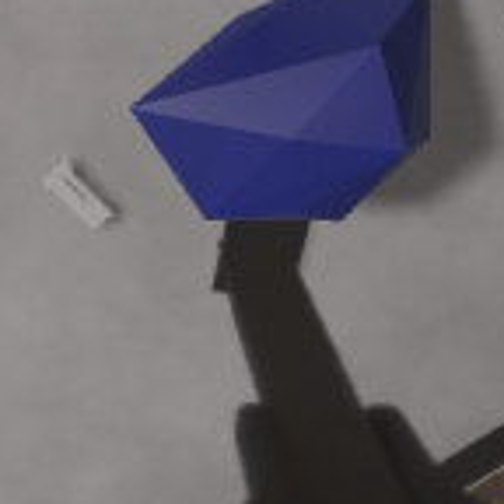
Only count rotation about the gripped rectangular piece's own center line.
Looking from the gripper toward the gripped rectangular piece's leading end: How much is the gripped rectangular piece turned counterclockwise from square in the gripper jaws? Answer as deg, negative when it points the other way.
14
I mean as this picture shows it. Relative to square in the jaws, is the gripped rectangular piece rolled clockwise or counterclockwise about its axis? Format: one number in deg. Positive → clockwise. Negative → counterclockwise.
-14
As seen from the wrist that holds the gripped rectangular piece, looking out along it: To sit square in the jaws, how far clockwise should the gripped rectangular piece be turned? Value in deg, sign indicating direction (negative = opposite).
14
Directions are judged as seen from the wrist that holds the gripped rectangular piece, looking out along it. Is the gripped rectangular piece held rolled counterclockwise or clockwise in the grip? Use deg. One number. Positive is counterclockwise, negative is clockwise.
14
